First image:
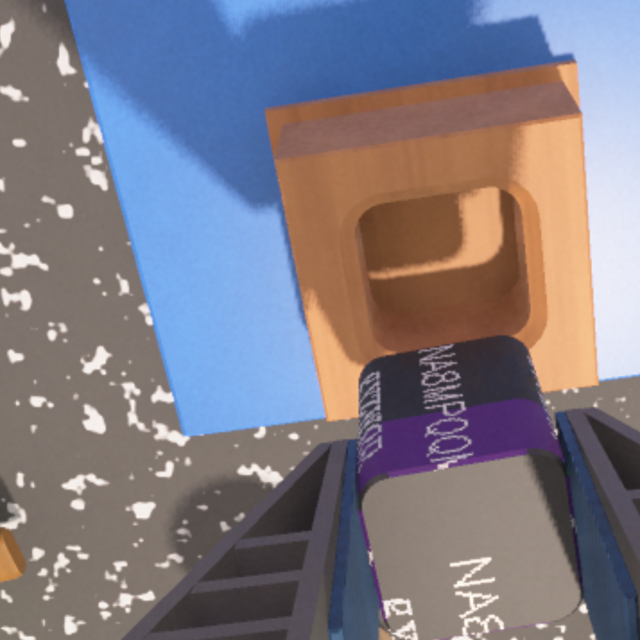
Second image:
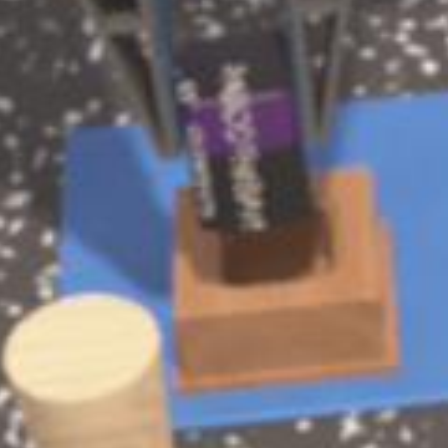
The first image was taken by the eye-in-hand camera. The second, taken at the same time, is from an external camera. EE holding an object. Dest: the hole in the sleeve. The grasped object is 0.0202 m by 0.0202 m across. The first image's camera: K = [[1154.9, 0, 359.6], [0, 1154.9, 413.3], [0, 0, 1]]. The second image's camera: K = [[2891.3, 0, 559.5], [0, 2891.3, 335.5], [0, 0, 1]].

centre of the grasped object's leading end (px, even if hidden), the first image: (453, 421)
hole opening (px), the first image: (445, 279)
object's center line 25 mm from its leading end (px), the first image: (470, 535)
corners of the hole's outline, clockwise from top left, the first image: (350, 213), (521, 188), (535, 341), (375, 363)
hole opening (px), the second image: (273, 238)
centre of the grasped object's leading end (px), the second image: (253, 195)
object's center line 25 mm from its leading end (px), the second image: (236, 80)
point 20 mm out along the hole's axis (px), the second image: (260, 155)
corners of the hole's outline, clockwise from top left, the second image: (215, 207), (329, 195), (333, 270), (216, 282)
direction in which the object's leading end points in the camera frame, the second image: [0.05, 0.77, 0.64]
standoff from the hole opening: 19.0 mm
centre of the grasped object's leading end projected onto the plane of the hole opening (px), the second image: (267, 274)
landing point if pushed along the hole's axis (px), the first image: (443, 349)

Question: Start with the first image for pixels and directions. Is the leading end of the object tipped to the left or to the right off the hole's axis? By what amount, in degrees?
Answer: left, 1 degree

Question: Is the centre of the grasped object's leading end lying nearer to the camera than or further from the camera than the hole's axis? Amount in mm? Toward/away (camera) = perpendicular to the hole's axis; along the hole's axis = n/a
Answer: further, 9.9 mm

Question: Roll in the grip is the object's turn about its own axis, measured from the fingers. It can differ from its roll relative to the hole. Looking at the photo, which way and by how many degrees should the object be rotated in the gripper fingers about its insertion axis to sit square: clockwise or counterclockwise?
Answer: clockwise, 2°

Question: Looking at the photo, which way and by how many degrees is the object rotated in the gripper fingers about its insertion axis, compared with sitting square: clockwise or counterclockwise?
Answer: counterclockwise, 2°

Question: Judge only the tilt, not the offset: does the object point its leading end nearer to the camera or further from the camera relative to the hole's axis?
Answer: further

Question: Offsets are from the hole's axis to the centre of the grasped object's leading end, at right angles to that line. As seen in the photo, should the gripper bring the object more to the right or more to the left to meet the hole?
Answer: It should bring it more to the right.

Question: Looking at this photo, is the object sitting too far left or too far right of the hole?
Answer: It's sitting too far left.

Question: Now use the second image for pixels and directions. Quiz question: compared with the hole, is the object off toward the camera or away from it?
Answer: Toward it

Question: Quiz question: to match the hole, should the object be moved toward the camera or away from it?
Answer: Away from it
